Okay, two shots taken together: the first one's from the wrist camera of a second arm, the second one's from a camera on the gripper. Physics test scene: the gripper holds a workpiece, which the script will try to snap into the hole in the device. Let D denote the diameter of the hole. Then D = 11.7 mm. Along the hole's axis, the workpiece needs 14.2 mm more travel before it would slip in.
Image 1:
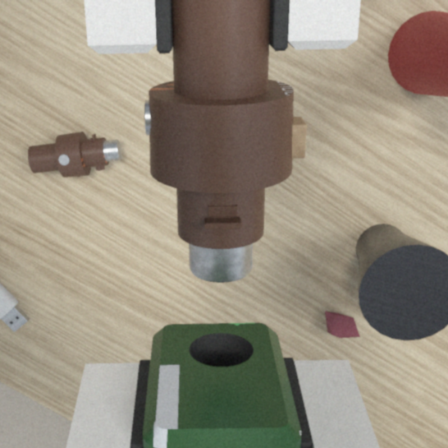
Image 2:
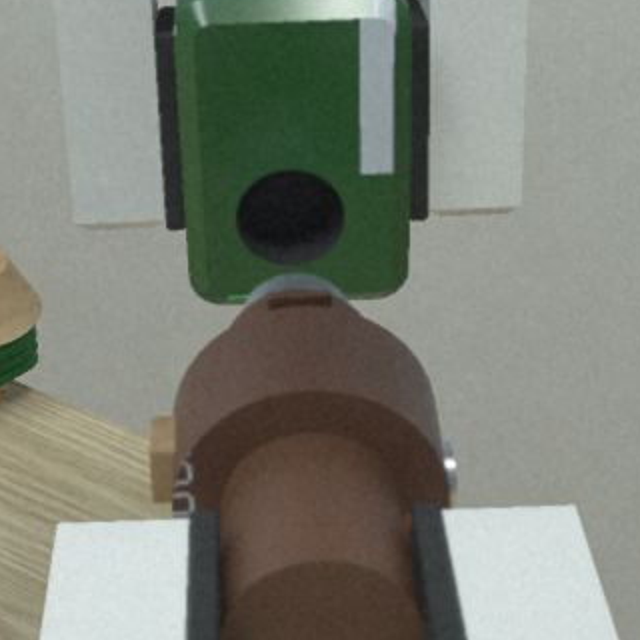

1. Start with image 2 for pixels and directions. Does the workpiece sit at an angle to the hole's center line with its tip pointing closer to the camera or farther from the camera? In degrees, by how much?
farther, 2 degrees
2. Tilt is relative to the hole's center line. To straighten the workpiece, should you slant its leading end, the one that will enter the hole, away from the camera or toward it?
toward
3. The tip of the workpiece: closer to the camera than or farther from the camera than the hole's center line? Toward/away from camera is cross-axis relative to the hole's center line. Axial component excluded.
farther
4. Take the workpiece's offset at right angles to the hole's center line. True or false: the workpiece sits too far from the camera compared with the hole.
True
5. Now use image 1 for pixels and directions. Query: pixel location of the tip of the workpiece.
[220, 268]
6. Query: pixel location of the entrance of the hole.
[221, 349]
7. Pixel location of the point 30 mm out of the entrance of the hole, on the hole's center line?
[221, 191]
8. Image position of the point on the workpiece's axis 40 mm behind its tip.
[220, 34]
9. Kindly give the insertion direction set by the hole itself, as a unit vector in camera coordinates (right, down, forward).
[0.02, 0.92, 0.38]
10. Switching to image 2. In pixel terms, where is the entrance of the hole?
[290, 218]
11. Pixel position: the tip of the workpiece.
[295, 320]
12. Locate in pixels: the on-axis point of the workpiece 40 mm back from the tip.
[316, 572]
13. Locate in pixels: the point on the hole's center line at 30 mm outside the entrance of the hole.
[302, 373]
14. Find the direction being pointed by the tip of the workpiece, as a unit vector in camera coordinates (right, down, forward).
[0.00, -0.43, 0.90]
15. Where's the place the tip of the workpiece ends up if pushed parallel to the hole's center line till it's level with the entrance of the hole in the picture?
[290, 251]
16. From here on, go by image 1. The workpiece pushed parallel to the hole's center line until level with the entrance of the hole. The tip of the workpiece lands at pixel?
[220, 338]
